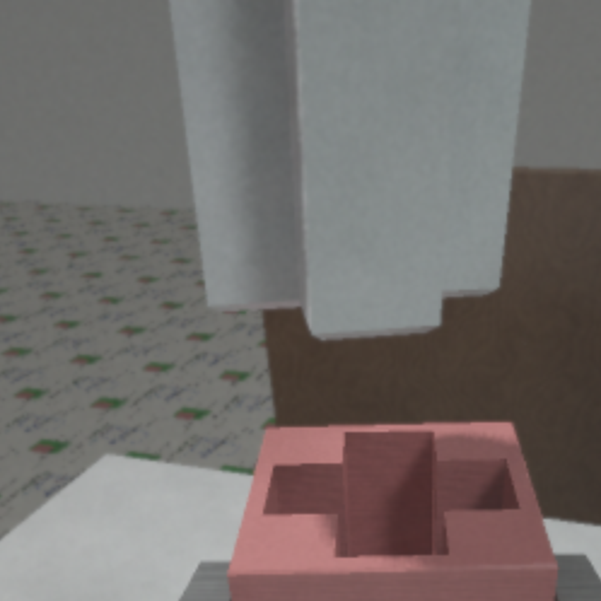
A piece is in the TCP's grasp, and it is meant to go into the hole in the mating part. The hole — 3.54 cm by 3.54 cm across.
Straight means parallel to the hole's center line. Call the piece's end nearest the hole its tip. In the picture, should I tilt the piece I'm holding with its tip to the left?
No
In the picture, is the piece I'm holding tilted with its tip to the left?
Yes
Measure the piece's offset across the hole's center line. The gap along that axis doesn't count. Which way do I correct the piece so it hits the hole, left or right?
right
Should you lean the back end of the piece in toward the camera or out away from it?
away
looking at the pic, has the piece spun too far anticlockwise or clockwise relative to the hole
anticlockwise
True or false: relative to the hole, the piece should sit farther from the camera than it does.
False
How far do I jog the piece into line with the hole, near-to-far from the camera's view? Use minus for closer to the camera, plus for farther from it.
-2.4 mm
